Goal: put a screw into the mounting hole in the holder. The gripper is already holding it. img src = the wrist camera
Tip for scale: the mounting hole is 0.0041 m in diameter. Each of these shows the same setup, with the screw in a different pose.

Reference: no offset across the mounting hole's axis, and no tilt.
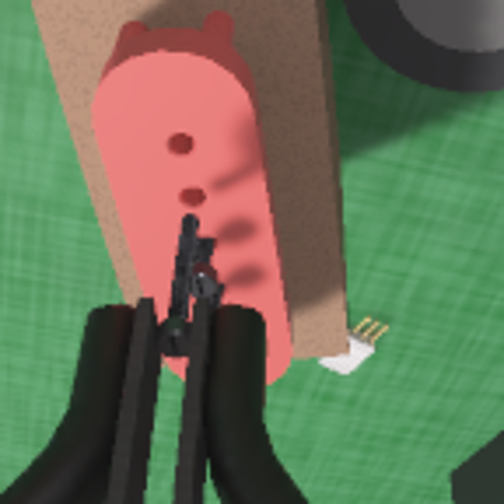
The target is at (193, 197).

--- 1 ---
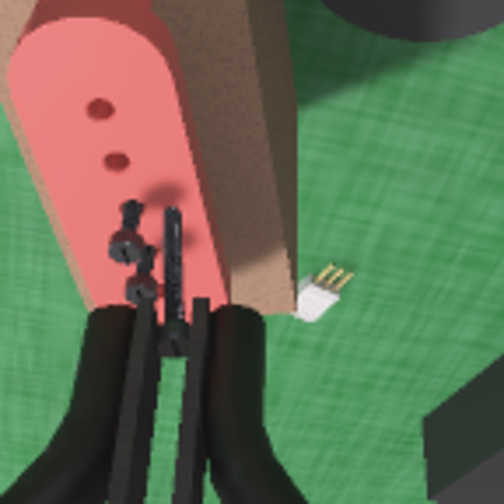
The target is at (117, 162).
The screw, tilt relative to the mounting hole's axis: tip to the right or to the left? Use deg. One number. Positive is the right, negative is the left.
-6.4
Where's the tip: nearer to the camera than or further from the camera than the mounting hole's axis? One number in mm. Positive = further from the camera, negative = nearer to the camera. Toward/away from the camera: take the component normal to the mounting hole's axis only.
2.9
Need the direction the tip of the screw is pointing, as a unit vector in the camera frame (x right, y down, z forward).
[-0.11, -0.78, 0.61]
